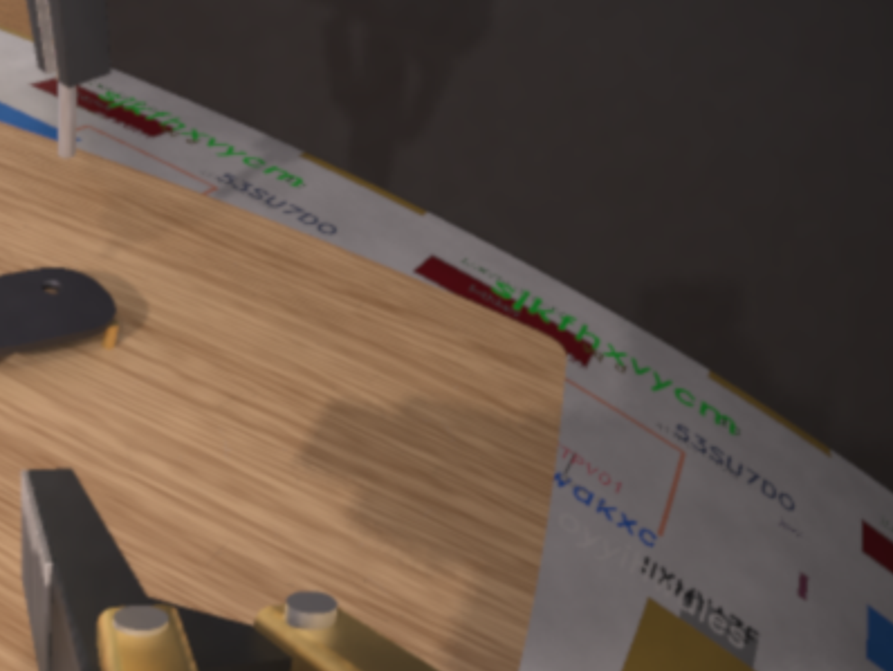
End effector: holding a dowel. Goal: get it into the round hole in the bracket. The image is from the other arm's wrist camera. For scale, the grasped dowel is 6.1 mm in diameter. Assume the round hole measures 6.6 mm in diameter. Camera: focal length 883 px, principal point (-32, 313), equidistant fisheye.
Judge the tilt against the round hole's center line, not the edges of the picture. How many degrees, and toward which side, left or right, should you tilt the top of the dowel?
6 degrees, right

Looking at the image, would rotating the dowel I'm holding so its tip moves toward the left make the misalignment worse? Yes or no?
No
